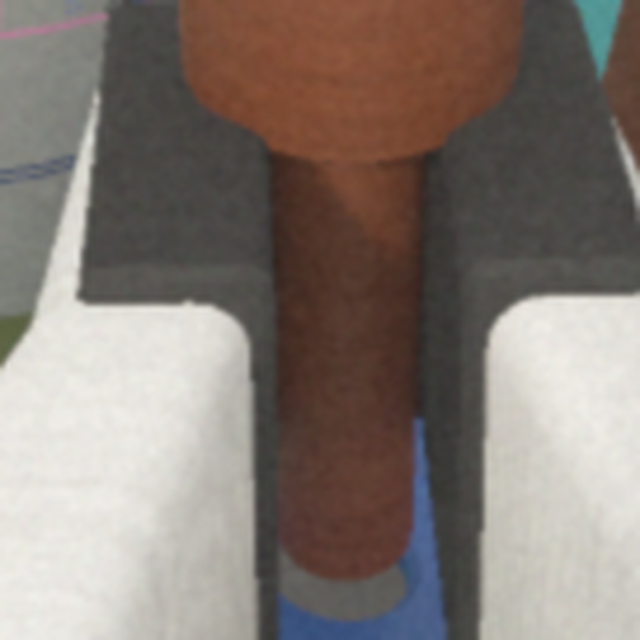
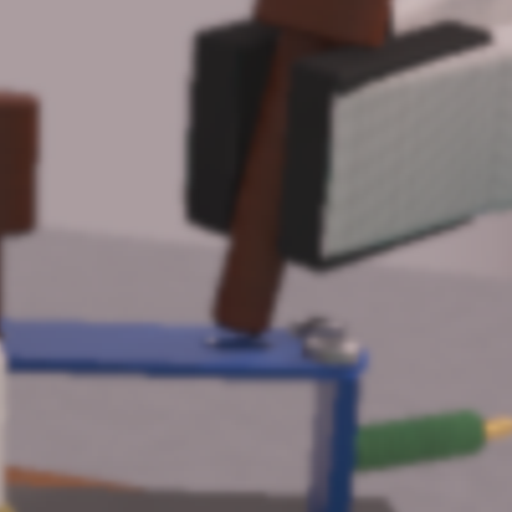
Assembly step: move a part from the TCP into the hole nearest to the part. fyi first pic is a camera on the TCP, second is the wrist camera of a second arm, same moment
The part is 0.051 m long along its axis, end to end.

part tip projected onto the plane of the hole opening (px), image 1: [340, 560]
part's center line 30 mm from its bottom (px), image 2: [303, 78]
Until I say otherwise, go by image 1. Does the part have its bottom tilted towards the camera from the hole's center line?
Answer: no
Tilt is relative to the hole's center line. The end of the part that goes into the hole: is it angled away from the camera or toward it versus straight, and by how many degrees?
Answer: Away from the camera, 8.7°
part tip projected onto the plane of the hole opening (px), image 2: [236, 344]
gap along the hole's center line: 0.17 cm
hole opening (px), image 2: [237, 344]
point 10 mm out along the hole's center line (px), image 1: [368, 426]
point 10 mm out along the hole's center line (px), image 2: [242, 260]
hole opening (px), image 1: [340, 560]
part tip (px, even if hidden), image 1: [344, 538]
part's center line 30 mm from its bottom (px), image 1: [349, 137]
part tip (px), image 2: [237, 330]
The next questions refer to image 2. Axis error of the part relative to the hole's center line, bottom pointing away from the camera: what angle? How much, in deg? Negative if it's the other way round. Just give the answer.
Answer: 0.1
